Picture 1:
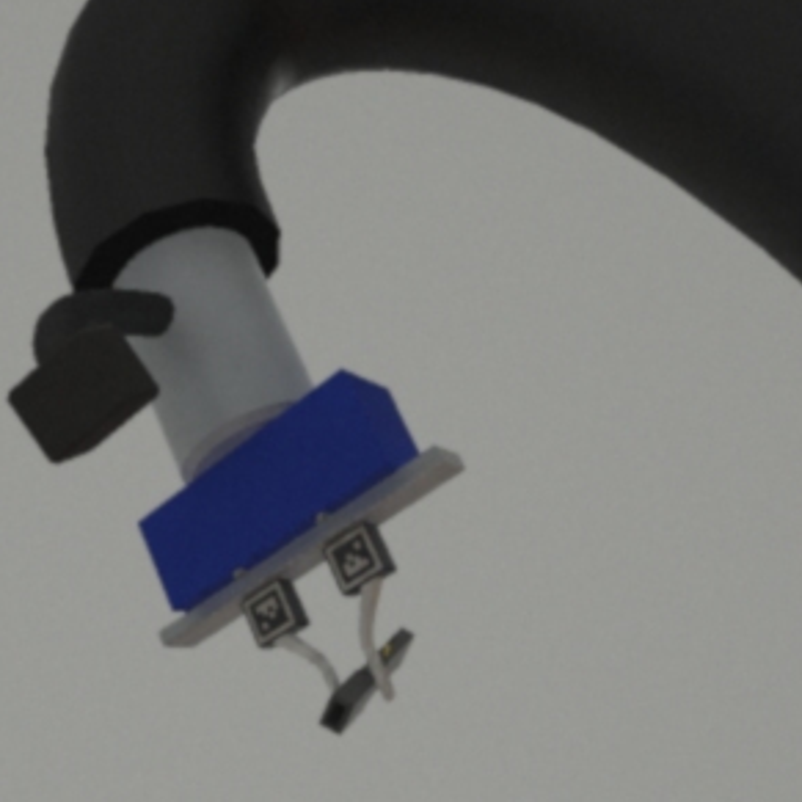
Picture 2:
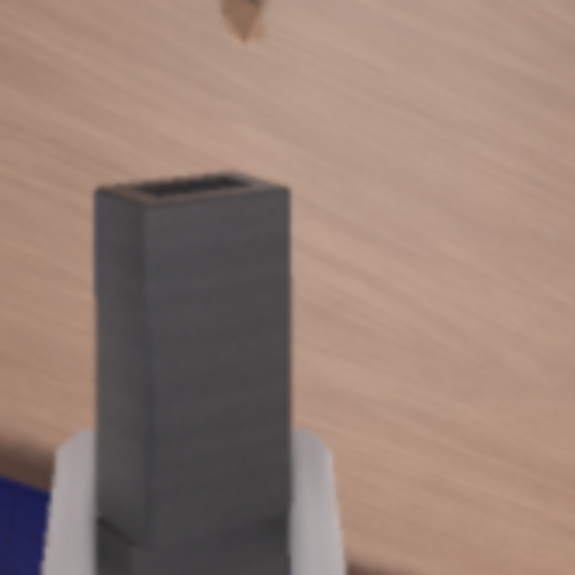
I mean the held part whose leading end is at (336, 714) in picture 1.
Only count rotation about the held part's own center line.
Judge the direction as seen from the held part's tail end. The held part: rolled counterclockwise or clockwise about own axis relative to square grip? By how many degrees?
32 degrees clockwise
